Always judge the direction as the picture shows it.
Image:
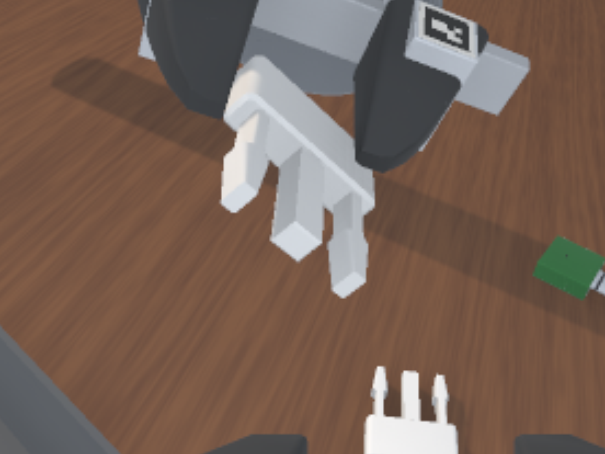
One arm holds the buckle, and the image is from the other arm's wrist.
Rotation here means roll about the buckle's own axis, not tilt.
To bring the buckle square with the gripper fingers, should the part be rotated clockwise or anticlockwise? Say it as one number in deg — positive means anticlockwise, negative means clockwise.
+26
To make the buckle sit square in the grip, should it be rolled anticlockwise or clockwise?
anticlockwise
